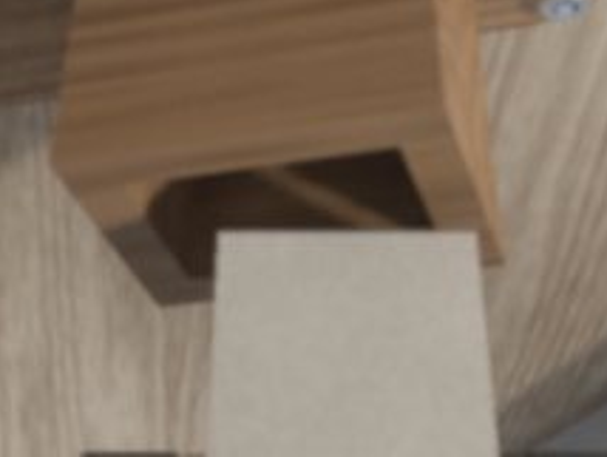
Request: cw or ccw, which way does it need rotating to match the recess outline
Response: ccw

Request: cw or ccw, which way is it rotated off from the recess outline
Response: cw

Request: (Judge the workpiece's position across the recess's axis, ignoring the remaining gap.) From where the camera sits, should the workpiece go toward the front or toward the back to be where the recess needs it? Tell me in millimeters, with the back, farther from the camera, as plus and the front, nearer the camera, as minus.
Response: -2.7 mm

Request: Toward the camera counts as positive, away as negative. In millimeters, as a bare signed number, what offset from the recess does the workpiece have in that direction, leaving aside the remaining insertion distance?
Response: -2.7

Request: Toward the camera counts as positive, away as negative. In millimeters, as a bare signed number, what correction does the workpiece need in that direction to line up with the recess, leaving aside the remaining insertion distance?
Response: 2.7

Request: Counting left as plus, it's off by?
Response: -4.8 mm

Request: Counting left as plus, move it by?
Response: 4.8 mm

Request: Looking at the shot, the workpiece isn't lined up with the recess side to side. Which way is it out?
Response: Right
